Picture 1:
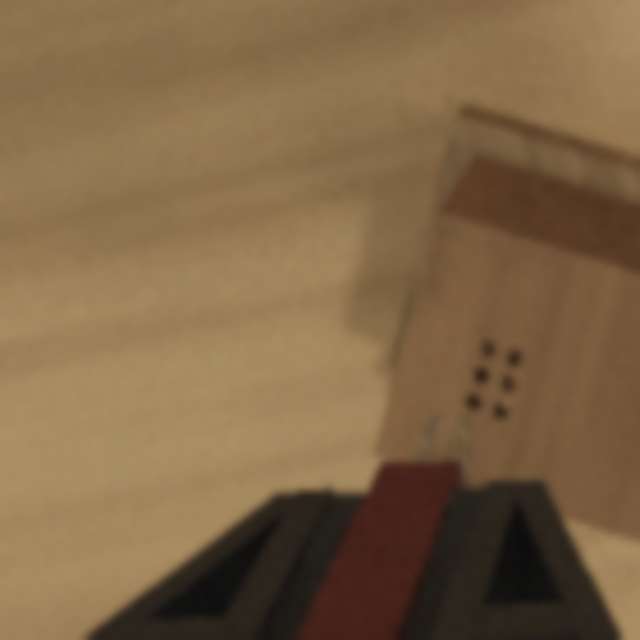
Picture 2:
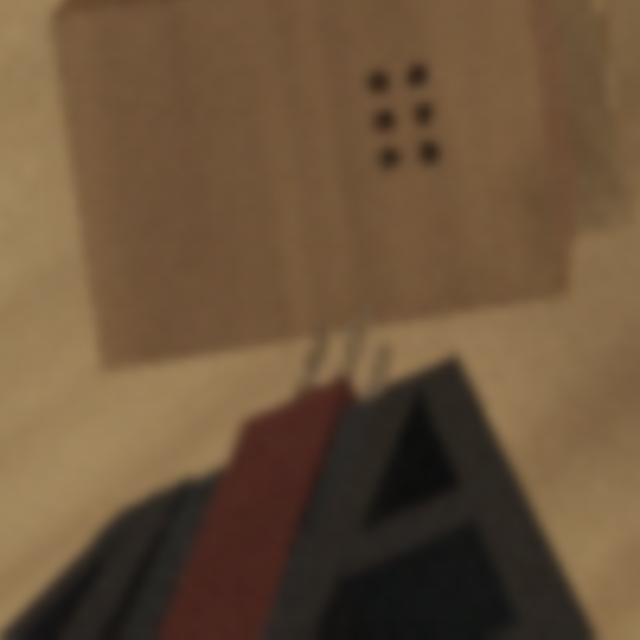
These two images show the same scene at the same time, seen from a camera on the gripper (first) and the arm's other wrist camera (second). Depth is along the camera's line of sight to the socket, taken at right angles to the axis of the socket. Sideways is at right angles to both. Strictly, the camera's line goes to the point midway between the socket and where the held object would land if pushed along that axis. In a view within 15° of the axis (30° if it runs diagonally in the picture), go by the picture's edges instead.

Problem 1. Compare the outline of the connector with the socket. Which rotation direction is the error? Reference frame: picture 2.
Counterclockwise
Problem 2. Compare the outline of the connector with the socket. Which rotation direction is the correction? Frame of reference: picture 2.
Clockwise
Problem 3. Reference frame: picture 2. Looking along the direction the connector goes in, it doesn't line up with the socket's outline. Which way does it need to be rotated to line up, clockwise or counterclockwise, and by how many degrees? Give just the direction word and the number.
clockwise 18
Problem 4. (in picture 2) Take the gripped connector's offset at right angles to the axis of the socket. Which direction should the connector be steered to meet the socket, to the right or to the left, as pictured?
It should be steered to the left.
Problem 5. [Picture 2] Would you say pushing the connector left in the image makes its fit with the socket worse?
No
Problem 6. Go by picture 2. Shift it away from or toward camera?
Toward
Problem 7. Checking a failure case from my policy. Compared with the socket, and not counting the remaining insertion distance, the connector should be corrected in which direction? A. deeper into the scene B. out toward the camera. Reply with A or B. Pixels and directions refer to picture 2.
B
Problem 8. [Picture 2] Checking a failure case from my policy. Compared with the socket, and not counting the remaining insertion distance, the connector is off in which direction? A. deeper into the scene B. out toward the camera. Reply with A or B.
A
